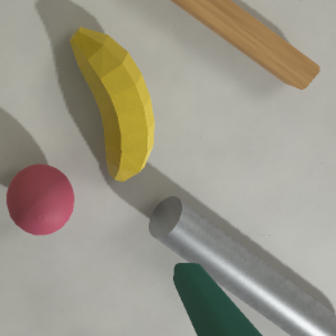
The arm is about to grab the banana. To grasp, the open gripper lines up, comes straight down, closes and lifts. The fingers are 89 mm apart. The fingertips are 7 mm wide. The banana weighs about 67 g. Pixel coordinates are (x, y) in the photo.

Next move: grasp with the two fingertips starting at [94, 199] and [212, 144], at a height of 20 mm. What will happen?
The fingers miss it, and close on air.
